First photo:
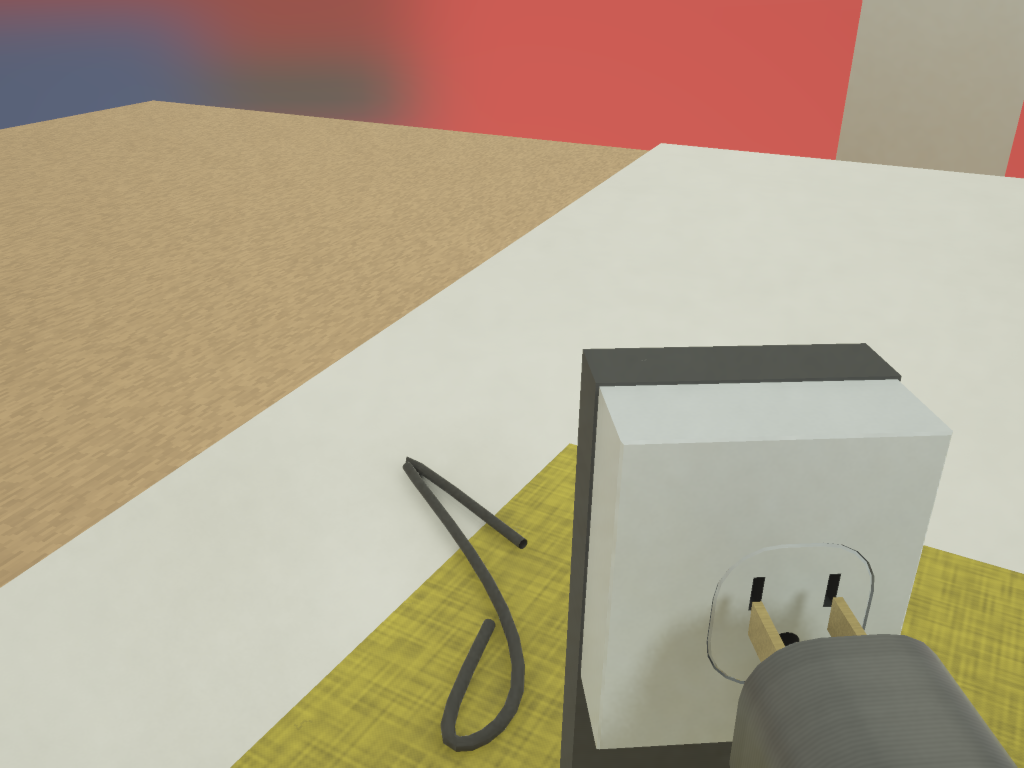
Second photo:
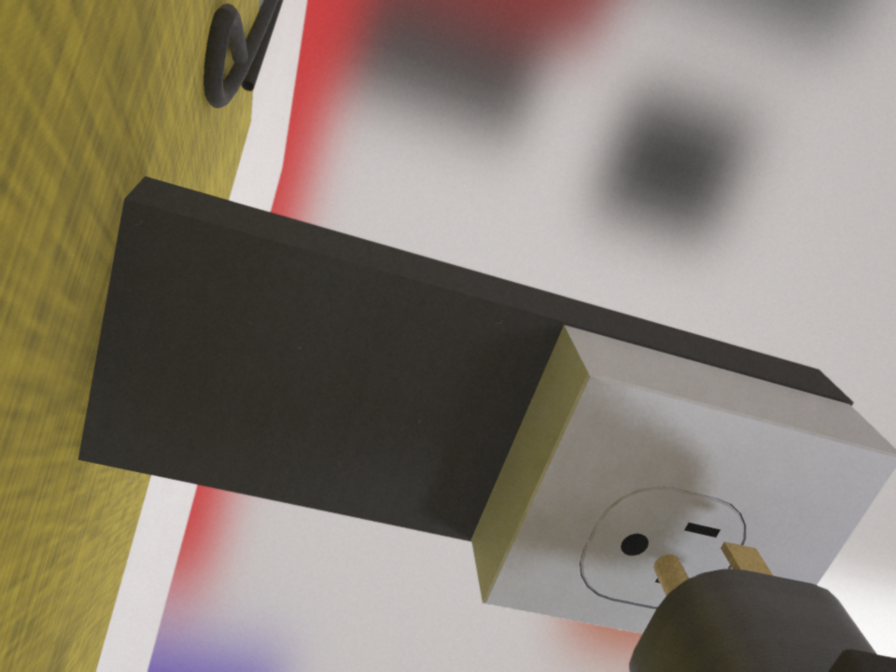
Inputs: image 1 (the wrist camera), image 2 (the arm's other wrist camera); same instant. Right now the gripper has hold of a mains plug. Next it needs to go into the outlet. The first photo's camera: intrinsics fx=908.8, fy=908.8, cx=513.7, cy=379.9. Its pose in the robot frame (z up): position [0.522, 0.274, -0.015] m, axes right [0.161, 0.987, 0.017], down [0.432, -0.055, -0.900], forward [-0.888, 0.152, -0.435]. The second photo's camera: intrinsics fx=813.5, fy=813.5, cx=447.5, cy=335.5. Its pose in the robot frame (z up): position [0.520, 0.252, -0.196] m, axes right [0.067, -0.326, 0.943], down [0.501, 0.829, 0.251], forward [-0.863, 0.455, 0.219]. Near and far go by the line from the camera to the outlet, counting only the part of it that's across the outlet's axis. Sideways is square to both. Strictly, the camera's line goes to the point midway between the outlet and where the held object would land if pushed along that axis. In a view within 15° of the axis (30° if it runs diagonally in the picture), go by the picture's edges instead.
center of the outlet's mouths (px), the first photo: (789, 616)
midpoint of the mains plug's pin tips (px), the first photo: (789, 640)
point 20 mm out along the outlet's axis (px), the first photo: (839, 708)
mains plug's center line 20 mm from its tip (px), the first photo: (842, 740)
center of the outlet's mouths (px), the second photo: (663, 550)
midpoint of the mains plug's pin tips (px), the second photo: (695, 568)
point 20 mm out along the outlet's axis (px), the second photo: (703, 633)
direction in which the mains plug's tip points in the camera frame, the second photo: [-0.09, -0.44, 0.89]
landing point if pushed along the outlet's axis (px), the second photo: (680, 539)
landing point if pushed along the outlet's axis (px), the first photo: (772, 607)

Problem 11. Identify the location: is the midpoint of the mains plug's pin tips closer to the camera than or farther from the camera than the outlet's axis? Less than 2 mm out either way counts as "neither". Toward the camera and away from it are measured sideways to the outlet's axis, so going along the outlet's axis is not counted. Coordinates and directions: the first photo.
closer

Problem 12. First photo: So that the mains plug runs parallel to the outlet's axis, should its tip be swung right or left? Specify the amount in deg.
0°

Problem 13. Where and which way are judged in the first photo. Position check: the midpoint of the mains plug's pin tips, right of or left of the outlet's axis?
left
